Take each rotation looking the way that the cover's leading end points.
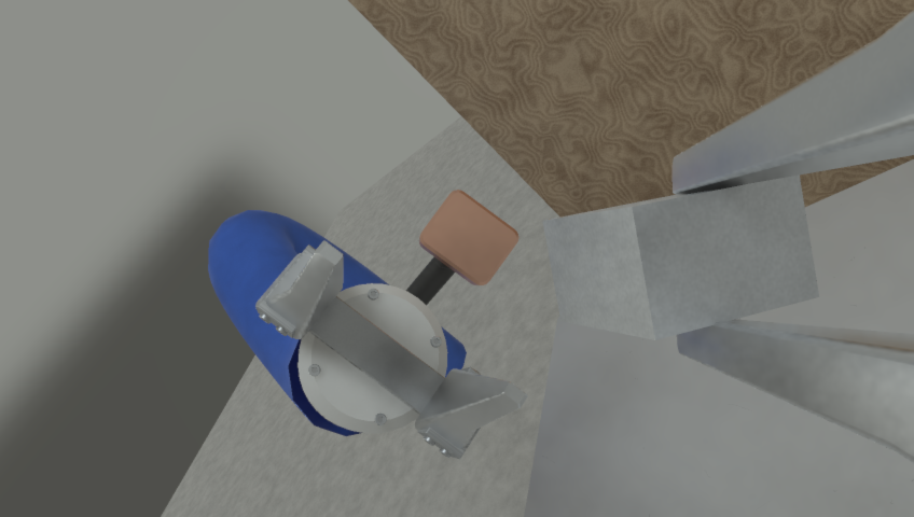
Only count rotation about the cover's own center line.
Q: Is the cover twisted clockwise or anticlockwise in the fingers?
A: Anticlockwise
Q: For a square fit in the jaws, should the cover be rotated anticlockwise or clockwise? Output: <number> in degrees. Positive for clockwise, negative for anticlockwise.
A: 10.3
